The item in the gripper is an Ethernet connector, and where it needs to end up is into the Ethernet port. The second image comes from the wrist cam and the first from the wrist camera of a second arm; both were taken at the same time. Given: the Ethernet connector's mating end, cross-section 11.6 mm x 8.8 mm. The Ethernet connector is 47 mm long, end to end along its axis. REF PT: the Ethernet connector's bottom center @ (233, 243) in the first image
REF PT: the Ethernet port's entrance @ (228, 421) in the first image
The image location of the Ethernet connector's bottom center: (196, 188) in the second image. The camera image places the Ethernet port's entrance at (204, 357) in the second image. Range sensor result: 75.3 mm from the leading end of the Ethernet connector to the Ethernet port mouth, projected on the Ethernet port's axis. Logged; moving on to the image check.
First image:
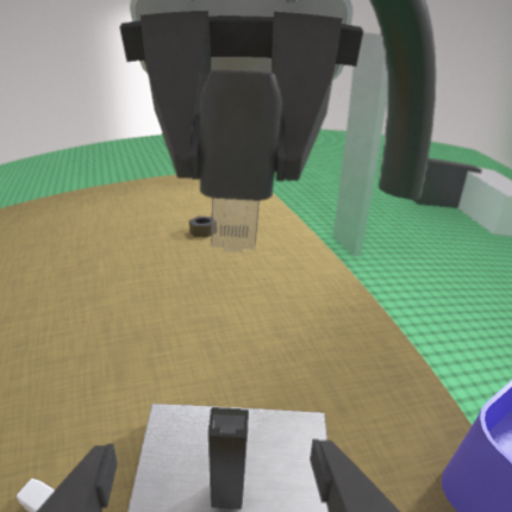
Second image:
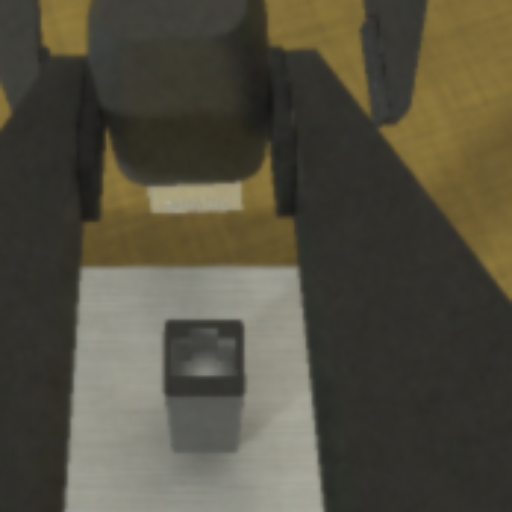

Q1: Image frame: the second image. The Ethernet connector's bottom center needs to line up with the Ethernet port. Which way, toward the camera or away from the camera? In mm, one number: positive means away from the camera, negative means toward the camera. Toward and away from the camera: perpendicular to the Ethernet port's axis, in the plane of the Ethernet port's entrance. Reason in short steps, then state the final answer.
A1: The second image: bottom at (196, 188), Ethernet port at (204, 357)
The first image: bottom at (233, 243), Ethernet port at (228, 421)
Let g be the gap along the axis, d the offset away from the second image's camera, and s the offset to the right in the second image
s ≈ -0.7 mm
In the second image it looks 21.3 mm out along the axis: 0.26 g + 0.97 d + 0.01 s = 21.3
In the first image it looks 48.0 mm out along the axis: 0.66 g - 0.75 d + 0.03 s = 48.0
Solving: g = 74.9 mm, d = 1.9 mm
So: -1.9
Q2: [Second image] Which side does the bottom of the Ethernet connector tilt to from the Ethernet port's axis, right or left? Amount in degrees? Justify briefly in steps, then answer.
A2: Bottom at (196, 188)
30 mm back along its center line: (183, 78)
If it were straight, that would be at (194, 77)
The difference has a component of 11.0 px left
At about 9.33 px/mm, that's 11.0 / 9.33 = 1.2 mm
Its back end leans asin(1.2 / 30) = 2° that way, so its bottom points right
So: 2 deg right
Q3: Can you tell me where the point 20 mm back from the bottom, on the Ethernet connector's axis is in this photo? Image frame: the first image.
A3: (237, 174)
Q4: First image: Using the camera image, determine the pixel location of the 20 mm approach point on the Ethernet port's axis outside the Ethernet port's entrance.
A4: (229, 384)
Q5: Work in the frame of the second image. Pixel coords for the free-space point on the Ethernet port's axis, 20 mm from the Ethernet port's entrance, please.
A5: (203, 326)
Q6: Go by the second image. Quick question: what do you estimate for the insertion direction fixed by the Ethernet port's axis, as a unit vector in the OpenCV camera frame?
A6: [0.02, 0.47, 0.88]
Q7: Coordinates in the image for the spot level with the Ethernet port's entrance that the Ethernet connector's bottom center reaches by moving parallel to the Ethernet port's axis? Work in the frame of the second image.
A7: (200, 347)
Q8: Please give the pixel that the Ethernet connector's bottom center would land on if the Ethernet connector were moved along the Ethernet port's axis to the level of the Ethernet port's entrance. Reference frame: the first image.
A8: (230, 425)
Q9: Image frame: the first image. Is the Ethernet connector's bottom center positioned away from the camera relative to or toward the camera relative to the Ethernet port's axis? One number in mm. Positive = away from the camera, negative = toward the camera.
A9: -1.9
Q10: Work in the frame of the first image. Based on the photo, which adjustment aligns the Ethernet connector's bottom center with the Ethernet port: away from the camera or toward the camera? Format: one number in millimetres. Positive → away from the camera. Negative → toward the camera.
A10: 1.9
